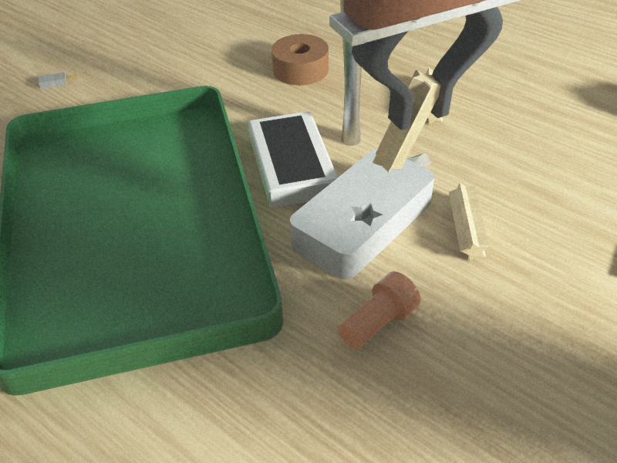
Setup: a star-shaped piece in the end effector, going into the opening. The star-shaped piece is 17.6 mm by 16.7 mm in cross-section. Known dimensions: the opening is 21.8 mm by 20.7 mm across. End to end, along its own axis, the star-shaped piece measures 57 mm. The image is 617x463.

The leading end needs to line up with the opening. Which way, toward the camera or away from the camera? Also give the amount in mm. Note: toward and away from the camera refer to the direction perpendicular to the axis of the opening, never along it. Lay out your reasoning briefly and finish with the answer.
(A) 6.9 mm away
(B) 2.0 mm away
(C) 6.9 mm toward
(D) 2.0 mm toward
Leading end at (385, 164), opening at (365, 214)
Gap along the axis ≈ 46.8 mm
Pushed straight in, it lands at (381, 222)
Its miss has a component of 7.7 px toward the camera
Scale that way ≈ 1.11 px/mm
Offset = 7.7 / 1.11 = 6.9 mm
Answer: A
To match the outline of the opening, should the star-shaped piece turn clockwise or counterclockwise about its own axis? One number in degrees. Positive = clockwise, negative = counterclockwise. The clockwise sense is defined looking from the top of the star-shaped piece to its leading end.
-11
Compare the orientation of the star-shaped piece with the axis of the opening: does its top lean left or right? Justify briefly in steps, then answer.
Leading end at (385, 164)
50 mm back along its center line: (422, 89)
If it were straight, that would be at (390, 89)
The difference has a component of 32.1 px right
At about 1.92 px/mm, that's 32.1 / 1.92 = 16.7 mm
Its top leans asin(16.7 / 50) = 20° that way, so its leading end points left
Answer: Right
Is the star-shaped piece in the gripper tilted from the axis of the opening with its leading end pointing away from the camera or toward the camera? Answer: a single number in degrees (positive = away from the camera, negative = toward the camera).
-8
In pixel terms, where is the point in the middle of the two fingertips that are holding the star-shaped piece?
(418, 118)
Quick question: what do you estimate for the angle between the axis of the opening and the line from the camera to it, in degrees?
47°
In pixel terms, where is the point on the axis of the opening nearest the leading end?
(367, 155)
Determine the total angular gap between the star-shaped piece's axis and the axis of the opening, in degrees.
21°
